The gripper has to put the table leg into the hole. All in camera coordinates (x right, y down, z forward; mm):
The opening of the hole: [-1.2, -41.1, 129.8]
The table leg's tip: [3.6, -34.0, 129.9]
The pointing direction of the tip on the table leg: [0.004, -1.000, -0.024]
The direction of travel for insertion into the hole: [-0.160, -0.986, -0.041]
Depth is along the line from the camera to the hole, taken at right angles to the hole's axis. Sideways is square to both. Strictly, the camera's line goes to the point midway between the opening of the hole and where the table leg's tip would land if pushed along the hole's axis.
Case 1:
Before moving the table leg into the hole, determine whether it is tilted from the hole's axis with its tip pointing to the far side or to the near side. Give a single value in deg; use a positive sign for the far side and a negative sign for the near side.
+1
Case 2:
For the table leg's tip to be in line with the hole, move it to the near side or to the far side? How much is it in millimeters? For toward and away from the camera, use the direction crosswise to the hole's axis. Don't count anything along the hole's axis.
0.0 mm
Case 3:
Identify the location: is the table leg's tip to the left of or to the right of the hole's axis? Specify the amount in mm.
right, 3.5 mm
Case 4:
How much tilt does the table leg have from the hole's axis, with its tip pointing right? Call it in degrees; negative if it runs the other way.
+9
